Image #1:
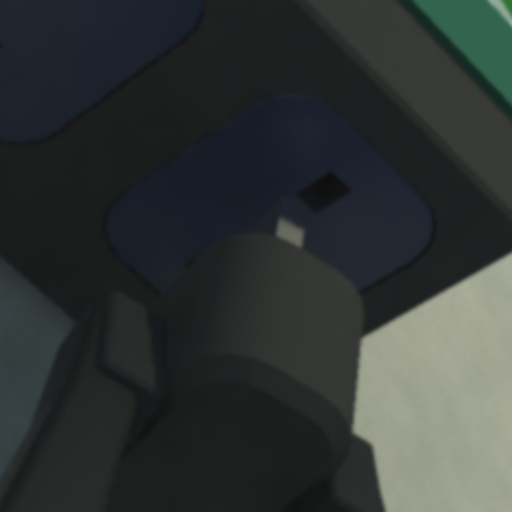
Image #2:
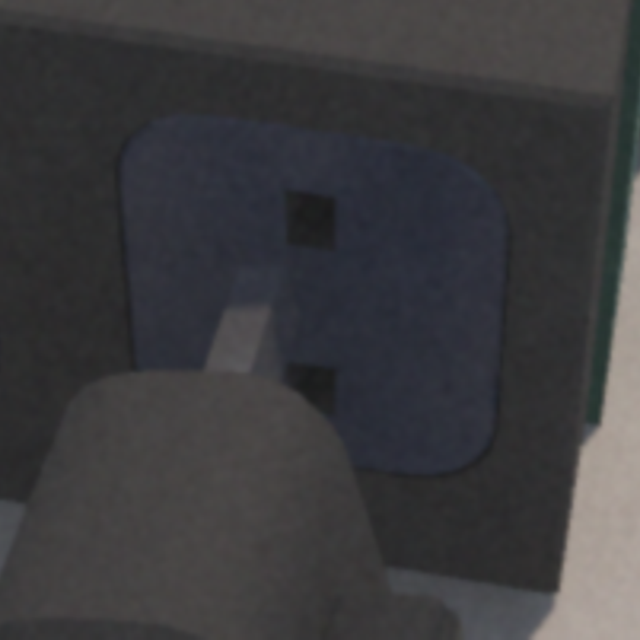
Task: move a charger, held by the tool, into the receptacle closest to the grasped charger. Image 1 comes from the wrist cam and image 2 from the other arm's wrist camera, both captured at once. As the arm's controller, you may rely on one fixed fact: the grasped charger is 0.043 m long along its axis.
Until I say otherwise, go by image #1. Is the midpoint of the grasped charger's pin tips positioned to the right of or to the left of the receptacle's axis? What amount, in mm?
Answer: 3.0 mm left
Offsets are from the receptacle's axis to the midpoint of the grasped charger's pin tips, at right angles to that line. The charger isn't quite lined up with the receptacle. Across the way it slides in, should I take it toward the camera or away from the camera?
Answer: toward
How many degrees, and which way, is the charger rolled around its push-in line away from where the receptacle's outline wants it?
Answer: 13° counterclockwise.
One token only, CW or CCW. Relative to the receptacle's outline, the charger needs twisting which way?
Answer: CW
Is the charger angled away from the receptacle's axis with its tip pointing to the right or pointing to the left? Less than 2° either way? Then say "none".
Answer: none
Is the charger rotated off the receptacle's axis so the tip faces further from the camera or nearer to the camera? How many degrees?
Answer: 0°
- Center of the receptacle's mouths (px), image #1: (266, 229)
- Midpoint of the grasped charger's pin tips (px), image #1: (238, 260)
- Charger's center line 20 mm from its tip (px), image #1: (218, 359)
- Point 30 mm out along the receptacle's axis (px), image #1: (238, 378)
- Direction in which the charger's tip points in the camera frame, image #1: [0.15, -0.52, 0.84]
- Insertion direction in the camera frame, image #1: [0.15, -0.52, 0.84]
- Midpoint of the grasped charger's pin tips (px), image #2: (301, 374)
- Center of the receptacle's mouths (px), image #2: (311, 308)
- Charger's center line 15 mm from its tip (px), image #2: (260, 512)
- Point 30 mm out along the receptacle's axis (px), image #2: (224, 595)
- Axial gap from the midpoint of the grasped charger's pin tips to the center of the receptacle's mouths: 3.7 mm
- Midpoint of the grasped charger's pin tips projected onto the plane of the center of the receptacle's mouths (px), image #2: (310, 342)
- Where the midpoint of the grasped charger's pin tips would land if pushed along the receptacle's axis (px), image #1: (241, 243)
